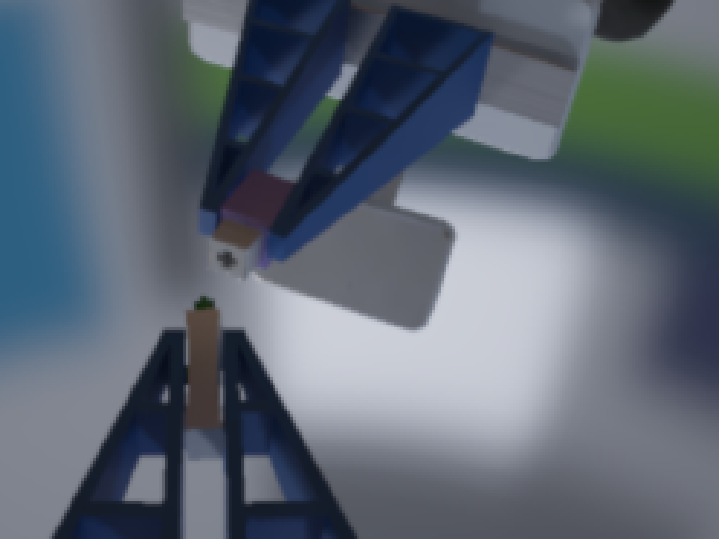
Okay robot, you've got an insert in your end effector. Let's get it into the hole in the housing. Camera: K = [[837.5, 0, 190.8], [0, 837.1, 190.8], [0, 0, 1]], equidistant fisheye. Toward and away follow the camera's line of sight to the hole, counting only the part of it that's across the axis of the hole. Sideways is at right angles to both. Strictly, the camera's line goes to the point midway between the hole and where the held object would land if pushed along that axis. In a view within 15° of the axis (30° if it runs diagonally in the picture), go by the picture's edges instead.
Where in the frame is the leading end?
(204, 302)
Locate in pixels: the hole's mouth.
(227, 259)
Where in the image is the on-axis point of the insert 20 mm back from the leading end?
(205, 388)
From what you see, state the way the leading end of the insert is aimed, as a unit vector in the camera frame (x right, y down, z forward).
[0.01, -0.59, 0.81]
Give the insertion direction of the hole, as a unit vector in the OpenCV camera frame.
[0.45, -0.48, 0.75]
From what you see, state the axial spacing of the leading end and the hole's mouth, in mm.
12
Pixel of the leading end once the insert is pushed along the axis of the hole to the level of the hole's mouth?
(232, 266)
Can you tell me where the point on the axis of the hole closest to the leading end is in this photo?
(199, 295)
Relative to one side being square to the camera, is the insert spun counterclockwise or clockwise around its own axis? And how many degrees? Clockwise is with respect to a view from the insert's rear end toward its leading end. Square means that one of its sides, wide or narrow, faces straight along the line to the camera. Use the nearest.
Hard to tell from this view: probably between 34° clockwise and 16° counterclockwise. A closer look or another angle would help.
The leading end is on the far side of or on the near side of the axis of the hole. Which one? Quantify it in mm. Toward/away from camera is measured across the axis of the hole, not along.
1 mm to the far side
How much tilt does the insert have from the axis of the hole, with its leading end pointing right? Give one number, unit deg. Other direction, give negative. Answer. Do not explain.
-25
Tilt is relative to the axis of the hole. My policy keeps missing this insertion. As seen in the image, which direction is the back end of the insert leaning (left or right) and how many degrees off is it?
Right, 25 degrees
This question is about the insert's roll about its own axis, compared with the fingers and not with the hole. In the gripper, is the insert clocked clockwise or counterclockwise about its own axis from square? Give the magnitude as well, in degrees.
Hard to tell from this view: somewhere between 16° clockwise and 34° counterclockwise. A closer look or another angle would help.
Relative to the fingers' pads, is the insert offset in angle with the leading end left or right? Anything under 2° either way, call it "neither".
neither
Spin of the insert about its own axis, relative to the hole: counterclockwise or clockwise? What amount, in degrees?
Unclear from this view: probably between 8° clockwise and 42° counterclockwise. A closer look or another angle would help.
